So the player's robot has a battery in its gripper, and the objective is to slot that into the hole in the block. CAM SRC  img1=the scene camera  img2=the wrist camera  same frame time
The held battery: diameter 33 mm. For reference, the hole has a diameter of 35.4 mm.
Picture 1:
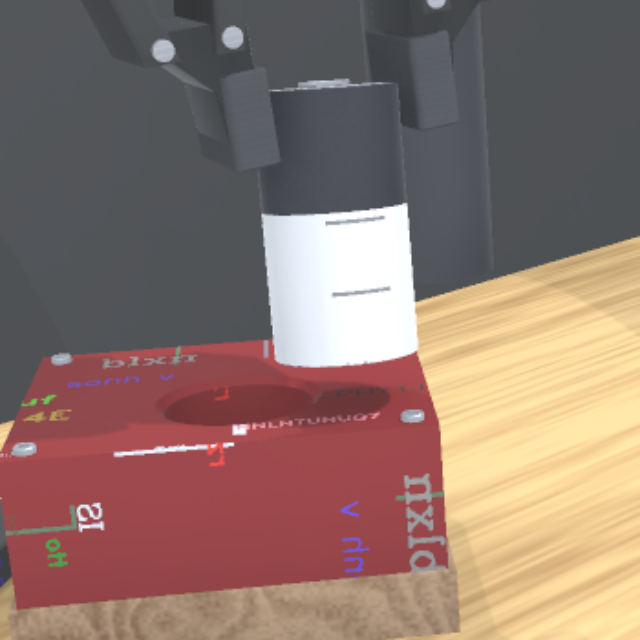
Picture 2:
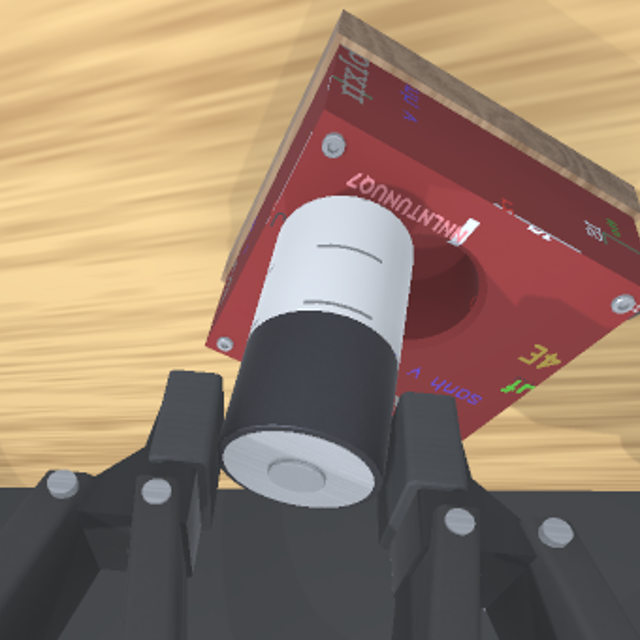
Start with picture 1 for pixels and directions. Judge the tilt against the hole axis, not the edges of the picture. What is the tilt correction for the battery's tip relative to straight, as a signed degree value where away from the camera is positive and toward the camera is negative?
+7°

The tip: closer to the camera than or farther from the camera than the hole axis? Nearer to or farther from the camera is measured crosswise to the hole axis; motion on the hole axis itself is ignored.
closer
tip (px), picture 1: [347, 354]
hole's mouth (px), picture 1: [238, 399]
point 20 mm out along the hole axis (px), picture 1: [230, 317]
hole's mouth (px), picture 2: [411, 297]
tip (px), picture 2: [343, 254]
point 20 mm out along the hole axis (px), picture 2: [408, 347]
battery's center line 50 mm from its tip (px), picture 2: [307, 426]
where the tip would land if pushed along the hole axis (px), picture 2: [348, 226]
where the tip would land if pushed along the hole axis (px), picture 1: [350, 402]

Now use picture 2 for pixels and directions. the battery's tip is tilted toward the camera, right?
yes

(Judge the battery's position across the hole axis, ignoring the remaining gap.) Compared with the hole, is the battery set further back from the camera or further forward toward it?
Further forward

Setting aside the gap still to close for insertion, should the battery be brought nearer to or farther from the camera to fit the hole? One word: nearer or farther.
farther
